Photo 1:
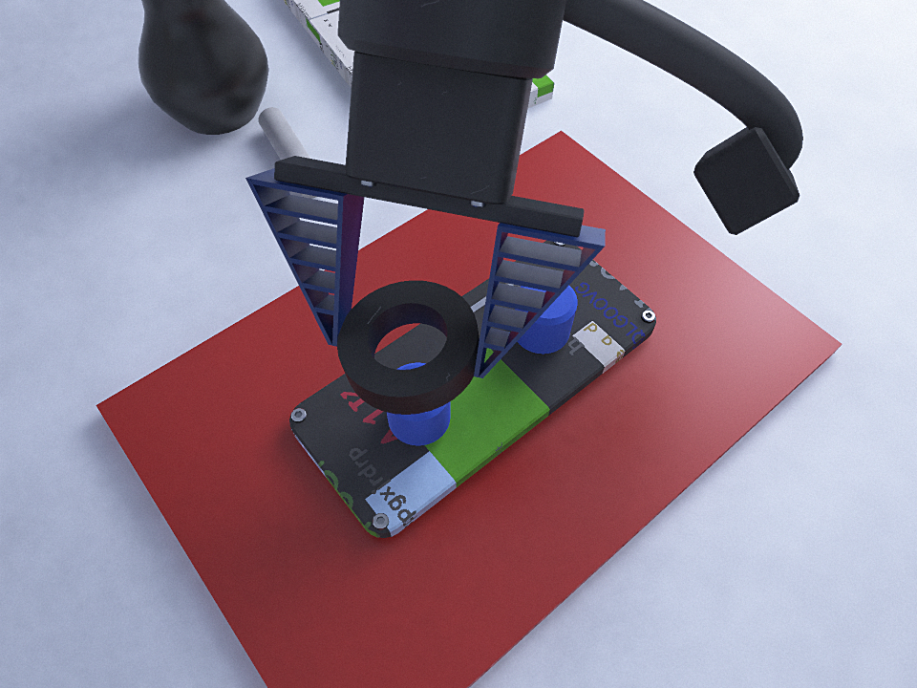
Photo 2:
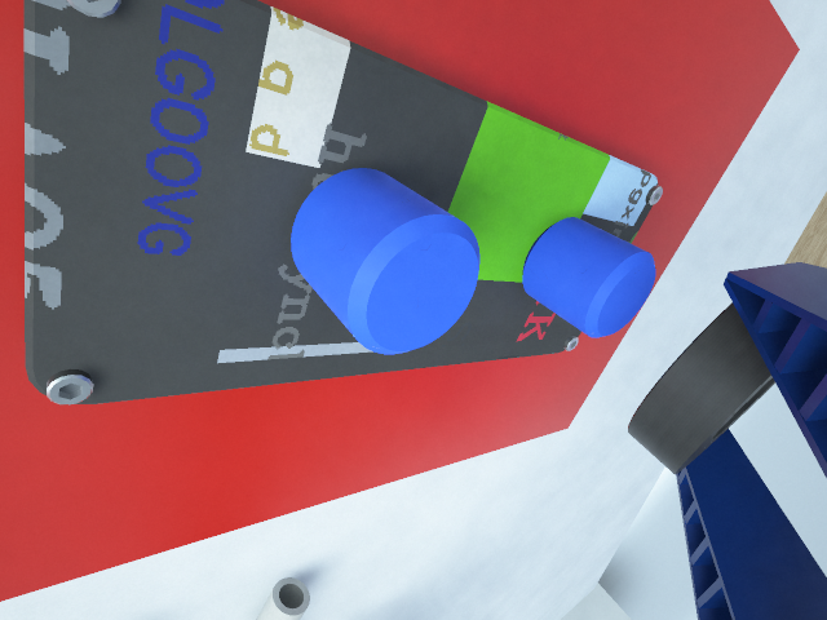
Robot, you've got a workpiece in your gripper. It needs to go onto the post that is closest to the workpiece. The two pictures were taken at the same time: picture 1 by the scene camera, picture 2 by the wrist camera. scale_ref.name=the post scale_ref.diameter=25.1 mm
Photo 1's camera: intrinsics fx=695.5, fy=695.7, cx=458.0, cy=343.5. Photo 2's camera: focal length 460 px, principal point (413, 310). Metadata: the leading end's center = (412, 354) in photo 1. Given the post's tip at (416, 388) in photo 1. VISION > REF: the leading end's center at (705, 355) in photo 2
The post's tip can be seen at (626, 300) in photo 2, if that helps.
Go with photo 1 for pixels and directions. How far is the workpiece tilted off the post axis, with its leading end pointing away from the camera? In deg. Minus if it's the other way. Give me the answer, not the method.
-3

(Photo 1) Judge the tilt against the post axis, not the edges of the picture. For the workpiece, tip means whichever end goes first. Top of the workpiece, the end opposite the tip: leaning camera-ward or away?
Away

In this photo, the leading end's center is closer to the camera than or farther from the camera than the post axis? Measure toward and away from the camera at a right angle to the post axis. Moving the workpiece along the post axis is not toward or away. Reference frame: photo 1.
farther

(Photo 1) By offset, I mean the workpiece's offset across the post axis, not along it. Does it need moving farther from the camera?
No.

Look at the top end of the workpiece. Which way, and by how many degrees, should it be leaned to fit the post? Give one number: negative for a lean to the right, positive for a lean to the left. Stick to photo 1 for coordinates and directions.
-6°
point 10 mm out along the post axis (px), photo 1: (415, 375)
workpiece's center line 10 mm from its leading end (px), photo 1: (408, 338)
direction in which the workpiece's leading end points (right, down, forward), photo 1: [0.10, 0.57, 0.82]
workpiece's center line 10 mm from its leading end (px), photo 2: (750, 387)
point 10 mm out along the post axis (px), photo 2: (663, 321)
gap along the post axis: 21.4 mm
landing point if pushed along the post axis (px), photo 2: (622, 306)
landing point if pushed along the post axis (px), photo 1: (415, 384)
